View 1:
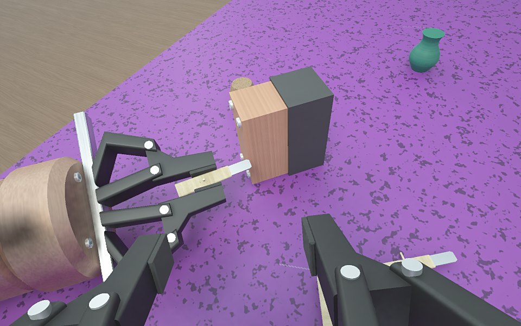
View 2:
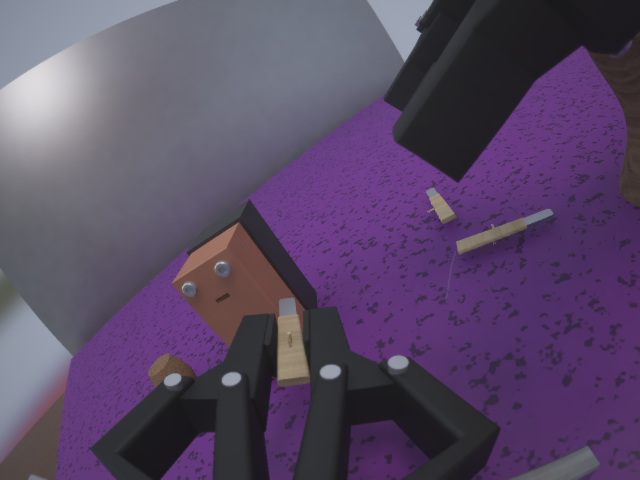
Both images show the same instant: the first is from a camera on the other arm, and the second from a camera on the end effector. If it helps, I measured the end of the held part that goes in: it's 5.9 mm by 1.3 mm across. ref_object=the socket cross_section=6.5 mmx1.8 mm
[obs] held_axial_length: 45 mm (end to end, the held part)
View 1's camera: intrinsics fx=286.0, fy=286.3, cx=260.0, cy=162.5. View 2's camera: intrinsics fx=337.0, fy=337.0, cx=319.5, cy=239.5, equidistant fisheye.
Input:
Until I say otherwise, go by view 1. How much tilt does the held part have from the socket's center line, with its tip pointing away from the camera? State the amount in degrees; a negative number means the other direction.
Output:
6
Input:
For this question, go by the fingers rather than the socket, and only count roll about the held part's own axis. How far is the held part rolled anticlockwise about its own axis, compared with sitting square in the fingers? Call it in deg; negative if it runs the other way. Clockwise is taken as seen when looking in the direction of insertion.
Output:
-2
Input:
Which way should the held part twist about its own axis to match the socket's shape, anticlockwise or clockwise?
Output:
anticlockwise
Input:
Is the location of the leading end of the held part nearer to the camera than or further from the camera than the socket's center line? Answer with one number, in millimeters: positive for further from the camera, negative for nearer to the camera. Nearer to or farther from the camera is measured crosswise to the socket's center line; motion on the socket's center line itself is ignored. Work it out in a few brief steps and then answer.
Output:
View 1: tip at (250, 163), socket at (238, 125)
View 2: tip at (286, 299), socket at (222, 298)
Let g be the gap along the axis, d the offset away from view 1's camera, and s the offset downward in view 1
s ≈ 23.9 mm
In view 1 it looks -0.3 mm out along the axis: 0.99 g + 0.11 d - 0.01 s = -0.3
In view 2 it looks -7.7 mm out along the axis: 0.58 g + 0.79 d - 0.19 s = -7.7
Solving: g = 0.4 mm, d = -4.3 mm
Final answer: -4.3
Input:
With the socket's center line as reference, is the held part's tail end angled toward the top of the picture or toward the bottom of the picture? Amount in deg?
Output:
3° down
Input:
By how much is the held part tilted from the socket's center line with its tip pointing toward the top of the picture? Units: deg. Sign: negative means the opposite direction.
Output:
3
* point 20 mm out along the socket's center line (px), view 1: (206, 134)
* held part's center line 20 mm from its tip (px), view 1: (219, 175)
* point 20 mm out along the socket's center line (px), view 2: (211, 330)
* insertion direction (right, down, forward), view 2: [-0.05, -0.39, 0.92]
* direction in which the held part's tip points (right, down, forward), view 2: [-0.13, -0.31, 0.94]
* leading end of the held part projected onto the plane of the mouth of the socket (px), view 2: (286, 298)
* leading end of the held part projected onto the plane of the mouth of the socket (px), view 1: (250, 163)
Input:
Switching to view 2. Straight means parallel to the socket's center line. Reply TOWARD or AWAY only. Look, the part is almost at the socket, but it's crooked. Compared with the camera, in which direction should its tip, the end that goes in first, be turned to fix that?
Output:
TOWARD
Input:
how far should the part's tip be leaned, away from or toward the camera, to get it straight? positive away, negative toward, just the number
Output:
-6°
